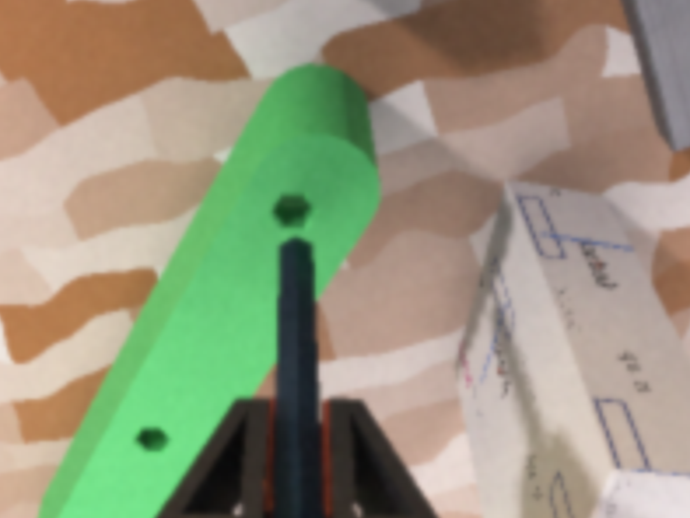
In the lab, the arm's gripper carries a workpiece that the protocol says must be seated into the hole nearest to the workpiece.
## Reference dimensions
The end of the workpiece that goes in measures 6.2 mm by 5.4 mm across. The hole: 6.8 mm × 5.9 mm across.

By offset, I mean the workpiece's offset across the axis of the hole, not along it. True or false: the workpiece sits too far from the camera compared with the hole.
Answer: True
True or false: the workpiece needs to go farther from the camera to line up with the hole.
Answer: False
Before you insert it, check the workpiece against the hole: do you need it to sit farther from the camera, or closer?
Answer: Closer
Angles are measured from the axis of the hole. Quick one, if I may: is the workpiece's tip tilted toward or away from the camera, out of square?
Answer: Away
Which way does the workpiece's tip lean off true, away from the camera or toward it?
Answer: Away
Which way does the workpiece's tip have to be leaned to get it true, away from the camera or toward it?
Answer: Toward
